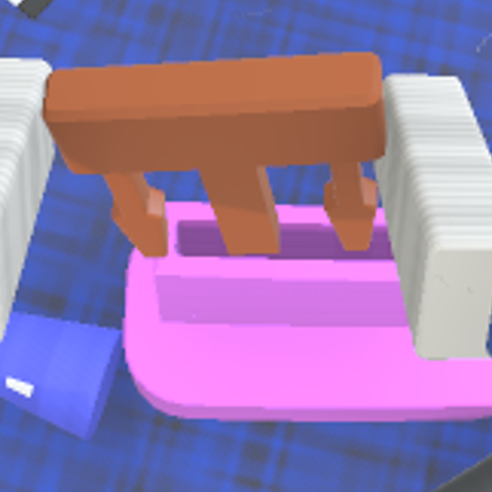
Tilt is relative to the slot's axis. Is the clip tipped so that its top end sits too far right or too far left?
left
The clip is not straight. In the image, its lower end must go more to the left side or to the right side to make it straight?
left
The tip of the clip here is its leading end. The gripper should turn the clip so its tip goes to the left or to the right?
So the tip goes to the left.
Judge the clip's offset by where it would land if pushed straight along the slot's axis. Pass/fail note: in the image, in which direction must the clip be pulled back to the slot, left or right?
Right
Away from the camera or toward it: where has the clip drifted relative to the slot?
Toward it
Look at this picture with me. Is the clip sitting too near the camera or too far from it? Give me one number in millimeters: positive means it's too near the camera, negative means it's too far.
+4 mm
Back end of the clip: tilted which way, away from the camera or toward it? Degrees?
Away from the camera, 8°
